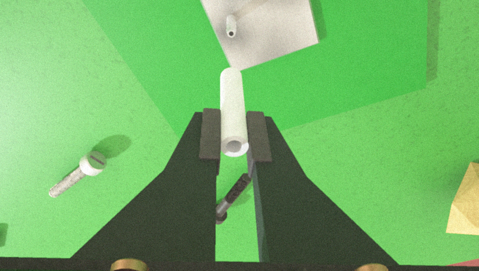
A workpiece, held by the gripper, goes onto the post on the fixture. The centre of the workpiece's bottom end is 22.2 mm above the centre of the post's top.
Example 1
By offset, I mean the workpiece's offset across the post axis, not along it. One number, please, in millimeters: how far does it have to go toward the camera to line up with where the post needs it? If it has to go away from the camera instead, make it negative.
+7.4 mm
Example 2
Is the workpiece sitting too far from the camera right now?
Yes
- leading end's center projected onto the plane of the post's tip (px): [231, 50]
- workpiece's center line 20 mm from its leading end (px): [232, 107]
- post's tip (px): [231, 33]
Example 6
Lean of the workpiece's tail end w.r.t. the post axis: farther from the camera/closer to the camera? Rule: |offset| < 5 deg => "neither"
neither
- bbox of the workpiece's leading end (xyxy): [220, 67, 241, 85]
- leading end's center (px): [231, 76]
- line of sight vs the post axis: 23.1 deg
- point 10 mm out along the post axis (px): [231, 44]
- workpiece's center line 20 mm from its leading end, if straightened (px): [231, 108]
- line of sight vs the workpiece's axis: 29.5 deg
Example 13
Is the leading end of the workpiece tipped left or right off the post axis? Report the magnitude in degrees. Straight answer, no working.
1.3 deg left
